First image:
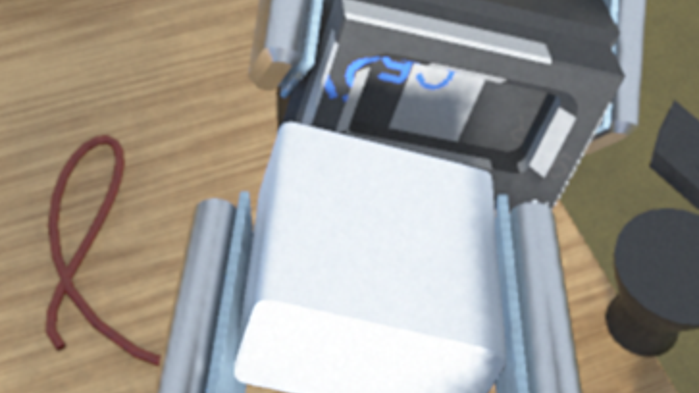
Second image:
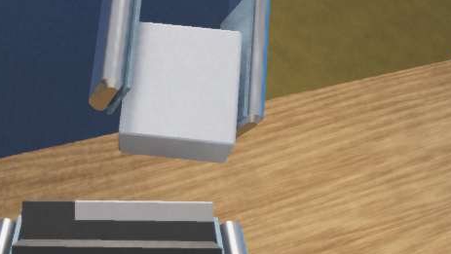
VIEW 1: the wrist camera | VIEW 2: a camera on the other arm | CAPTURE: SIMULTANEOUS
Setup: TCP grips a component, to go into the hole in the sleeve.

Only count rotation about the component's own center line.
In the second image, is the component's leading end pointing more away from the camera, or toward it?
Toward

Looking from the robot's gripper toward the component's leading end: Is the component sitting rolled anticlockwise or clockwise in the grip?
Clockwise

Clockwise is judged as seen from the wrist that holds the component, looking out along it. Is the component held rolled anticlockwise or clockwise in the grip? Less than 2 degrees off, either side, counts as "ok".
Clockwise

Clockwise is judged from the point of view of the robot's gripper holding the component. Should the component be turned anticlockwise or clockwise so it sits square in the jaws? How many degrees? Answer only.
Anticlockwise, 17 degrees

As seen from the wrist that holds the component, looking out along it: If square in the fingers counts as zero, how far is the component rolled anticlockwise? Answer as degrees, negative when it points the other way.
-17
